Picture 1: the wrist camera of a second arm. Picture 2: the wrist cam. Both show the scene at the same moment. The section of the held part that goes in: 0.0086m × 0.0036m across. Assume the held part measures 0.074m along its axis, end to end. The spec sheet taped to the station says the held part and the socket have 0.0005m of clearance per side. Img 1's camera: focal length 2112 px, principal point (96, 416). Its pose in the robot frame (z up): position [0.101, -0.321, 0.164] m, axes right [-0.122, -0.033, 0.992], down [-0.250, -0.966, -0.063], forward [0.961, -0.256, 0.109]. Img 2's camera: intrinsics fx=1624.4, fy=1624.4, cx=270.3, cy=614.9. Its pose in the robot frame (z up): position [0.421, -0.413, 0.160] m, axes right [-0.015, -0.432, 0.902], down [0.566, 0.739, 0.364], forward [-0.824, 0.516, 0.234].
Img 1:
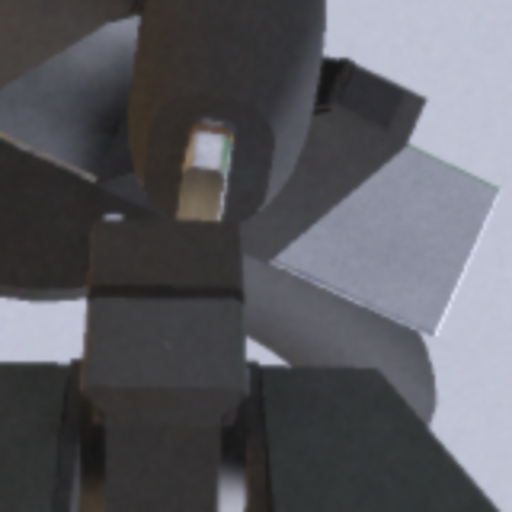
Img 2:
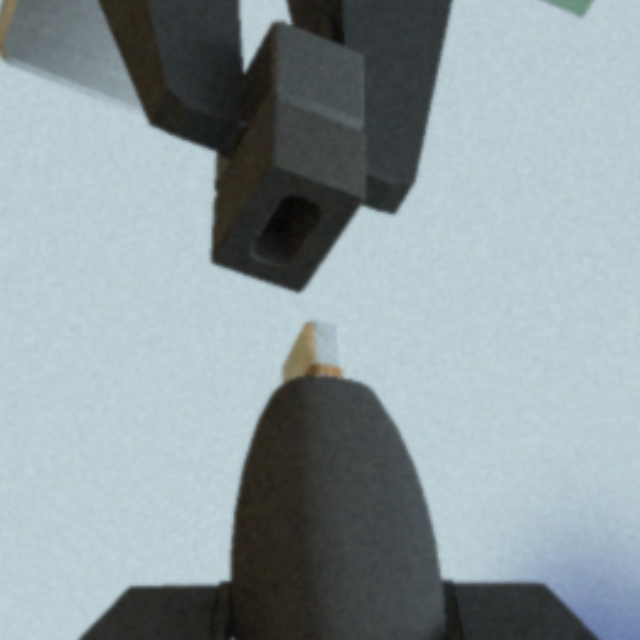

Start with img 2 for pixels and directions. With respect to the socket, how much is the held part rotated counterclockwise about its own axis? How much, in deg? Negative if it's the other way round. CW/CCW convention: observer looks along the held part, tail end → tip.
6.2
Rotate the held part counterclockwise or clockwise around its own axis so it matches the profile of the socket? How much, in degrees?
Clockwise, 6.2°
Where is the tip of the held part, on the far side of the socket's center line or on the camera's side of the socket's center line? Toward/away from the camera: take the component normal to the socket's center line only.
Far side
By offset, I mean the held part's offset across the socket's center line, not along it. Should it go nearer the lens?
Yes
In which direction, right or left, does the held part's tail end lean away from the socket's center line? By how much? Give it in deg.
Right, 5.0°
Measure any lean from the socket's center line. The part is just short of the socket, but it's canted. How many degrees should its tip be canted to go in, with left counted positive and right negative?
-5.0°
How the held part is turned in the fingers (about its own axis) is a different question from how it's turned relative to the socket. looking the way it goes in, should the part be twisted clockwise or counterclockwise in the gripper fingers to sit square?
counterclockwise
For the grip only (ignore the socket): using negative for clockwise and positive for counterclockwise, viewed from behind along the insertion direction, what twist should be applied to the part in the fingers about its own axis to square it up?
21.0°
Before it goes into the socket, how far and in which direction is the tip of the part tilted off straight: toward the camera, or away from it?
2.1° toward the camera
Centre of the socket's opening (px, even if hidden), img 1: (166, 308)
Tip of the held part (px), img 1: (199, 211)
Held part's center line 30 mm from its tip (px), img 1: (229, 53)
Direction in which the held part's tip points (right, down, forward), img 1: [-0.13, 0.57, -0.81]
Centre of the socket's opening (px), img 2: (286, 232)
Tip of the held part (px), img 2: (308, 348)
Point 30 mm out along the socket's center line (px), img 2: (282, 456)
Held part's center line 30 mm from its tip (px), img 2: (335, 603)
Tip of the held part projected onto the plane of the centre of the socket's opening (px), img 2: (309, 237)
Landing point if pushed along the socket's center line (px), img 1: (199, 313)
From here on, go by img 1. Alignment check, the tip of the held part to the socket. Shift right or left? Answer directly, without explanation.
Left
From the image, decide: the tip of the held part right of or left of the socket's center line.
Right
